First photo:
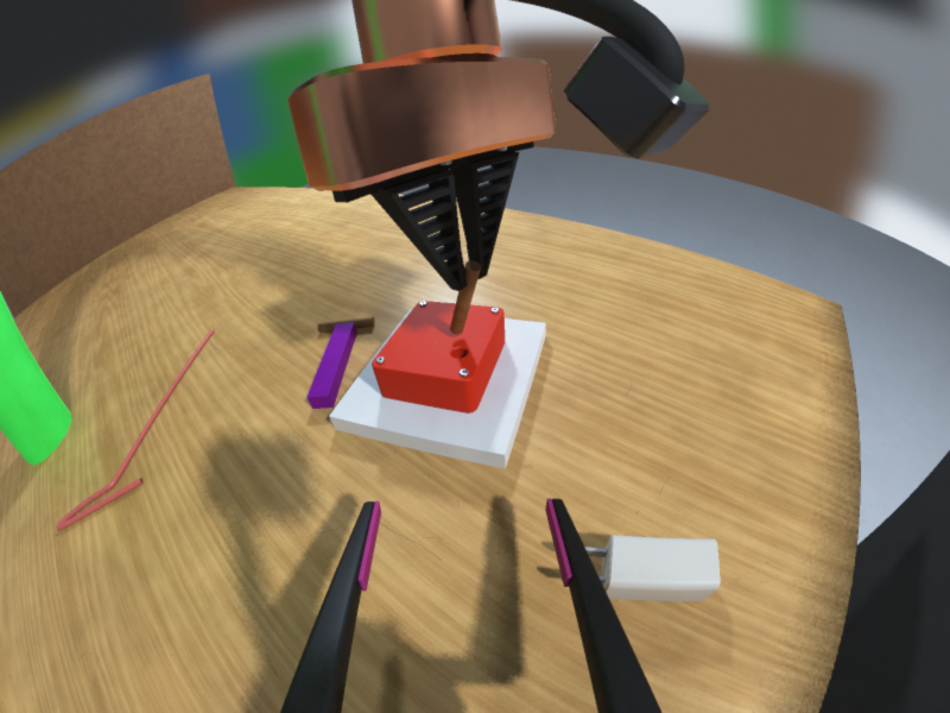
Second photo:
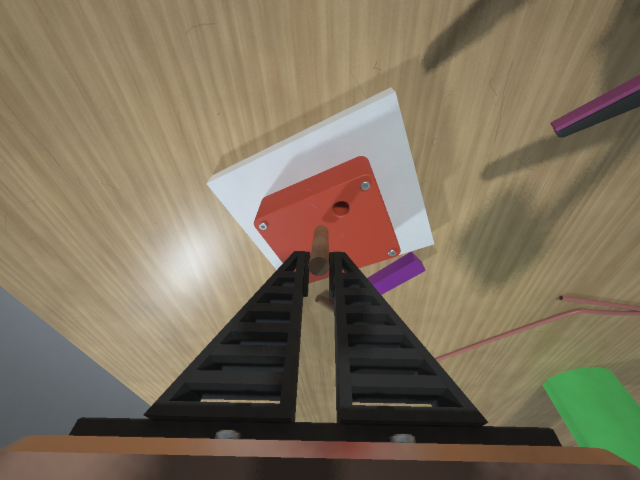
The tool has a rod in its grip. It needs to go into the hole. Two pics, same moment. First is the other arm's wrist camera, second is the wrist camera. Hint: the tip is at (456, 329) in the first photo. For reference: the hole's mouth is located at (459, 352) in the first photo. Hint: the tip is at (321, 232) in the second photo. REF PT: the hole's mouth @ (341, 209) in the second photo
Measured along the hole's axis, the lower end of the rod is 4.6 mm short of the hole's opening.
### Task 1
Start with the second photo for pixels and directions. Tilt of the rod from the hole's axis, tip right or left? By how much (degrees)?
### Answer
left, 1 deg
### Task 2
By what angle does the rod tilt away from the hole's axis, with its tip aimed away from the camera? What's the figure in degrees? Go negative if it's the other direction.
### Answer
22
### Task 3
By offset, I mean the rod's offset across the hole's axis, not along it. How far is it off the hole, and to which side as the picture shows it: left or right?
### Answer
11 mm to the left
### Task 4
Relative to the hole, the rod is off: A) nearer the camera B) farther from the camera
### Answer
B
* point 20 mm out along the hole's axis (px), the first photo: (455, 322)
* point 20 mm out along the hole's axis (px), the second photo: (343, 232)
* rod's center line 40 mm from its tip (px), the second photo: (319, 258)
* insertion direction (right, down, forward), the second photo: [0.01, -0.63, 0.77]
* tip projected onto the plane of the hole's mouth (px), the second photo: (321, 227)
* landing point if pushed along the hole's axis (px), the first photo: (457, 335)
